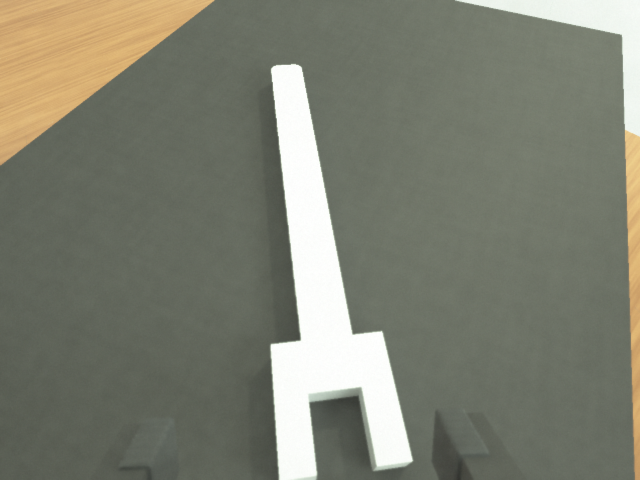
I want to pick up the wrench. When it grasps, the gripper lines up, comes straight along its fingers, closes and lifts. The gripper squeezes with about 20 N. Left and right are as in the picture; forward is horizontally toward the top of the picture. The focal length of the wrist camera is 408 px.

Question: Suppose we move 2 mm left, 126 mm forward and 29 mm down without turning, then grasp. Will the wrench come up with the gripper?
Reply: No

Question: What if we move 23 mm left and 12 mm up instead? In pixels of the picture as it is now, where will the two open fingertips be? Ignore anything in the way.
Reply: (69, 435) and (353, 425)
